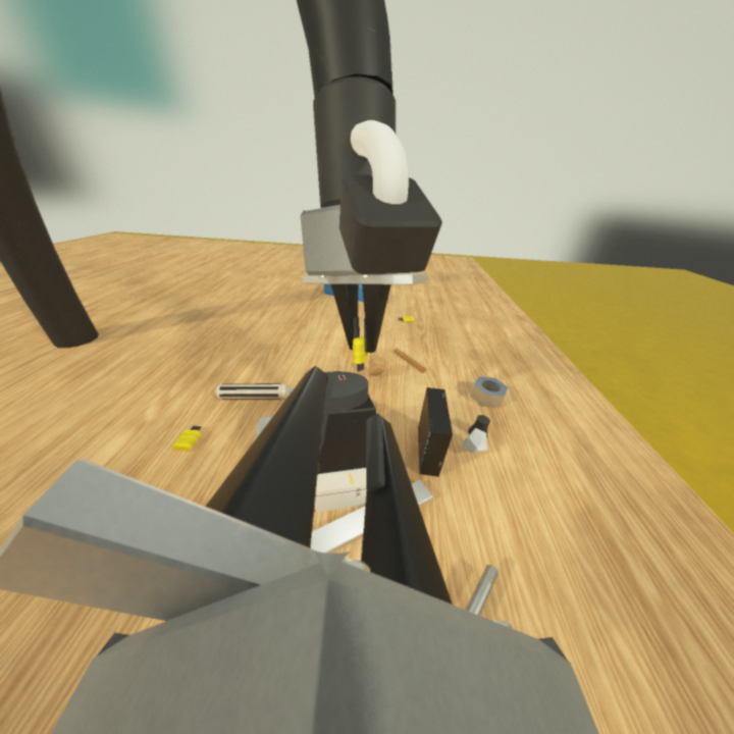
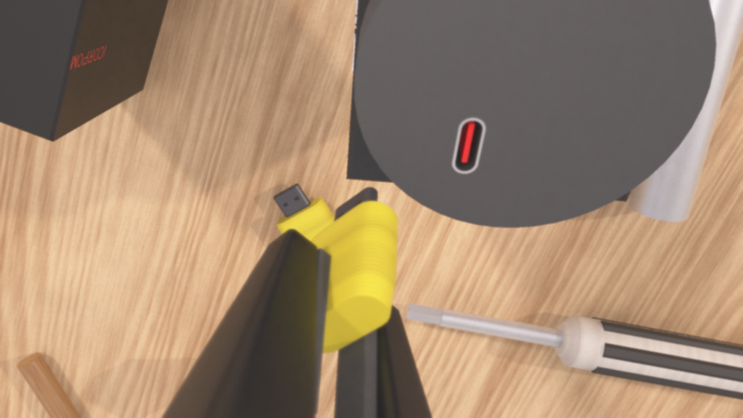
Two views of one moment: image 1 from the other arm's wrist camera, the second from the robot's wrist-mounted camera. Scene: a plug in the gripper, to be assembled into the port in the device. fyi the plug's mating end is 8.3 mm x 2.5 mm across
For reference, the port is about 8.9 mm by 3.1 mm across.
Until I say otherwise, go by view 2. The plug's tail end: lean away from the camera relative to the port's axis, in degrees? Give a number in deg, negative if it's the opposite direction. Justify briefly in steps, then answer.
If it were straight, the plug would be seen about 38° from end-on
It's seen about 39° from end-on
Its tail end leans 39 - 38 = 1° farther from the camera, so its tip points closer to the camera
Final answer: 1

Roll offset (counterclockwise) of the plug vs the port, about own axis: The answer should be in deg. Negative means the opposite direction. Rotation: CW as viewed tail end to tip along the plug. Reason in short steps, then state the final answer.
Across its tip, its midline runs from (351, 196) to (362, 206)
Matched to the port, that would run from (348, 200) to (364, 202)
So it's rolled about 43° clockwise
Final answer: -43

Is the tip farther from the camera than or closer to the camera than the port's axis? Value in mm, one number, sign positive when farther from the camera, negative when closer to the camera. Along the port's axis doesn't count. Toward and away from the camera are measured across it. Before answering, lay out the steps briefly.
View 2: tip at (356, 201), port at (468, 146)
View 1: tip at (360, 370), port at (341, 377)
Let g be the gap along the axis, d the offset away from view 2's camera, and s the offset to the right in view 2
s ≈ -17.1 mm
In view 2 it looks 5.5 mm out along the axis: 0.55 g + 0.82 d + 0.14 s = 5.5
In view 1 it looks 4.8 mm out along the axis: 0.94 g + 0.34 d - 0.08 s = 4.8
Solving: g = 0.2 mm, d = 9.5 mm
Final answer: 9.5

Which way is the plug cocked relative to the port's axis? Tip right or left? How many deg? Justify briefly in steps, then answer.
Tip at (356, 201)
20 mm back along its center line: (345, 296)
If it were straight, that would be at (349, 294)
The difference has a component of 3.7 px left
At about 7.54 px/mm, that's 3.7 / 7.54 = 0.5 mm
Its tail end leans asin(0.5 / 20) = 1° that way, so its tip points right
Final answer: Right, 1°
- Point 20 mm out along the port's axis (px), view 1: (340, 350)
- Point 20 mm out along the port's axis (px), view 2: (483, 236)
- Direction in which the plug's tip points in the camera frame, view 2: [0.05, -0.63, 0.78]
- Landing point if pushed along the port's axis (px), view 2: (356, 200)
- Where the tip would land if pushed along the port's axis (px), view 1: (360, 370)

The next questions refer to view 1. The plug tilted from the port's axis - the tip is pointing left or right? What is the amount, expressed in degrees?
Left, 1°

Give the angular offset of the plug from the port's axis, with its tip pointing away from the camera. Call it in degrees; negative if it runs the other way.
-1
